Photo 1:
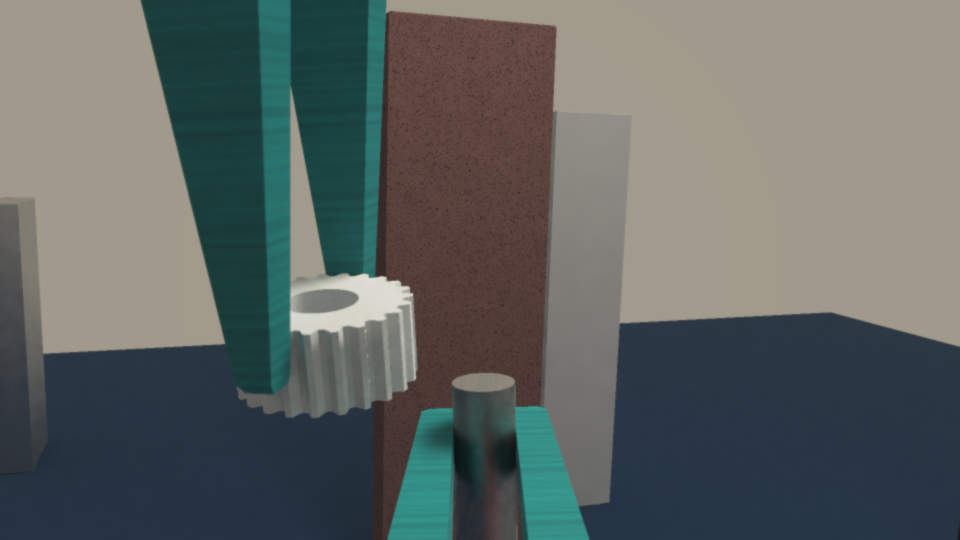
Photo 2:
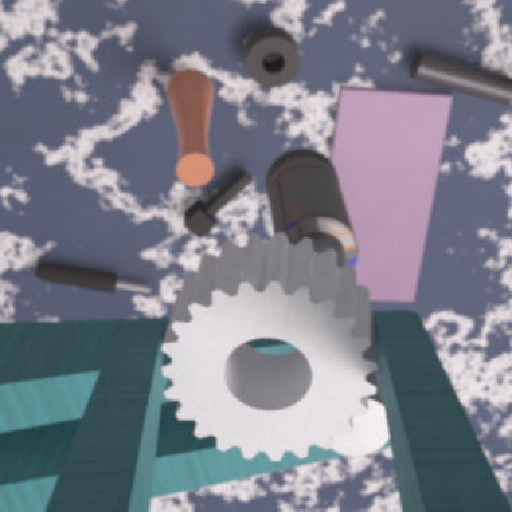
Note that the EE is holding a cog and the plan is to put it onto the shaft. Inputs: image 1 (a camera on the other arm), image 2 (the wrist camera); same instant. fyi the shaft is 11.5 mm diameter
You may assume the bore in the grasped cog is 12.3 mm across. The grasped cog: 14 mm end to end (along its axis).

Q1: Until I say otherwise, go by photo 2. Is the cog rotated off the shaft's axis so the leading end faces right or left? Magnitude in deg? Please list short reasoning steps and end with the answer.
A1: Leading end at [274, 320]
10 mm back along its center line: [269, 359]
If it were straight, that would be at [279, 358]
The difference has a component of 9.7 px left
At about 7.06 px/mm, that's 9.7 / 7.06 = 1.4 mm
Its rear end leans asin(1.4 / 10) = 8° that way, so its leading end points right
Answer: 8° right
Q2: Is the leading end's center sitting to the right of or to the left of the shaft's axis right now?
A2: left
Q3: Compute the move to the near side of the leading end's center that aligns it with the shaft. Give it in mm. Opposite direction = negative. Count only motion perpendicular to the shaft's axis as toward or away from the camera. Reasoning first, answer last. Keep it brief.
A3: Photo 2: leading end at [274, 320], shaft at [357, 427]
Photo 1: leading end at [328, 376], shaft at [483, 382]
Let g be the gap along the axis, d the offset away from photo 2's camera, and s the offset to the right in photo 2
s ≈ -9.8 mm
In photo 2 it looks -17.9 mm out along the axis: 0.62 g + 0.78 d + 0.03 s = -17.9
In photo 1 it looks 1.5 mm out along the axis: 0.96 g - 0.02 d + 0.3 s = 1.5
Solving: g = 4.1 mm, d = -25.8 mm
Answer: -25.8
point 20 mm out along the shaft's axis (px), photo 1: [481, 273]
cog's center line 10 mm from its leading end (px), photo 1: [323, 321]
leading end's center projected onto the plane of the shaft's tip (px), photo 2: [272, 306]
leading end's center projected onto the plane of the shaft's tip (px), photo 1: [330, 399]
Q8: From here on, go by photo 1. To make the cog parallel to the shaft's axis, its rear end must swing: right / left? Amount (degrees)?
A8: 1° right
